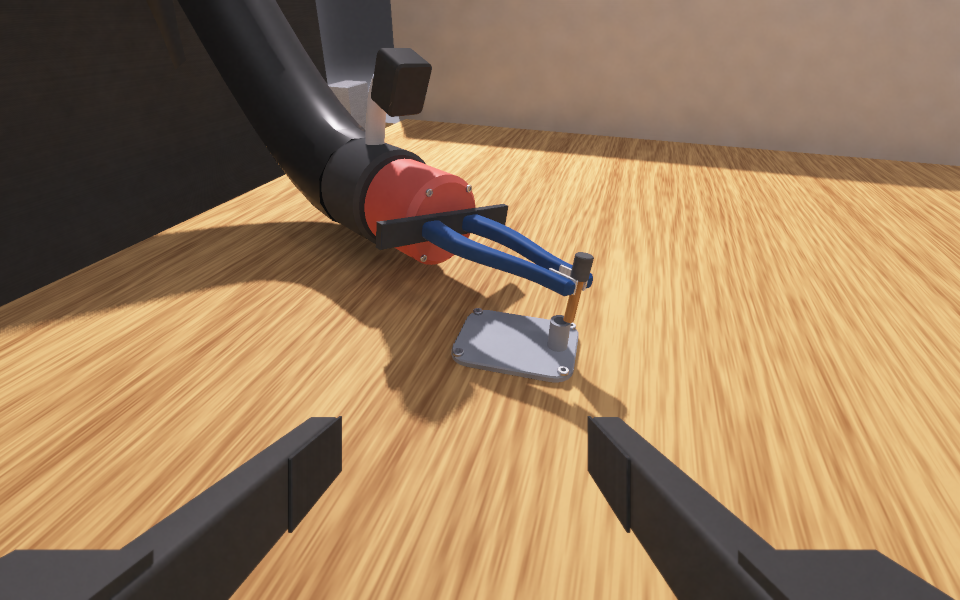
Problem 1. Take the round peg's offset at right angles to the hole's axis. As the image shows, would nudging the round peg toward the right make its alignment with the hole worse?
Yes

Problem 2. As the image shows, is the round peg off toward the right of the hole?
Yes

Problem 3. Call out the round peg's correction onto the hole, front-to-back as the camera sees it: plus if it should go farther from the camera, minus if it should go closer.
+3.1 mm

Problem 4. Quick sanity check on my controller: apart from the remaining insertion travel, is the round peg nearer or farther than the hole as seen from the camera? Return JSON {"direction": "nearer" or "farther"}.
{"direction": "nearer"}

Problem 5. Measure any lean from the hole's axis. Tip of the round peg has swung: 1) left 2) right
1

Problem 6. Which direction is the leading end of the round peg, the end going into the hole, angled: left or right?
left

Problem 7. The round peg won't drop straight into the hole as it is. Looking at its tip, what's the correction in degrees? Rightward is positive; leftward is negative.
+5.2°

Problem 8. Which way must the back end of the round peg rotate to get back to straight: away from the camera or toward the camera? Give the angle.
Toward the camera, 7.1°

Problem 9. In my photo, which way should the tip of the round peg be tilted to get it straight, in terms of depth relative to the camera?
Away from the camera

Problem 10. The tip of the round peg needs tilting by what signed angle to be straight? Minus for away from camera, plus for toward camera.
-7.1°
